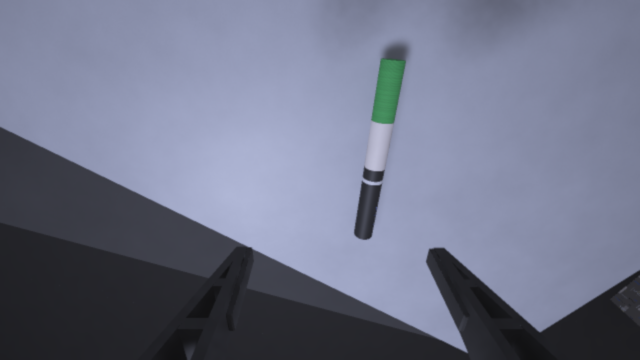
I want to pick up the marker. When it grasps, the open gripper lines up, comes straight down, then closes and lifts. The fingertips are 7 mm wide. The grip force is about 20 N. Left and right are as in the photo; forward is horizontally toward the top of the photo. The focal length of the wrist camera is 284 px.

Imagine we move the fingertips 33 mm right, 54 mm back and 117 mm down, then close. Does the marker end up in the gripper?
Yes

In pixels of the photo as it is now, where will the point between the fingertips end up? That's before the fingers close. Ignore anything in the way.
(366, 206)
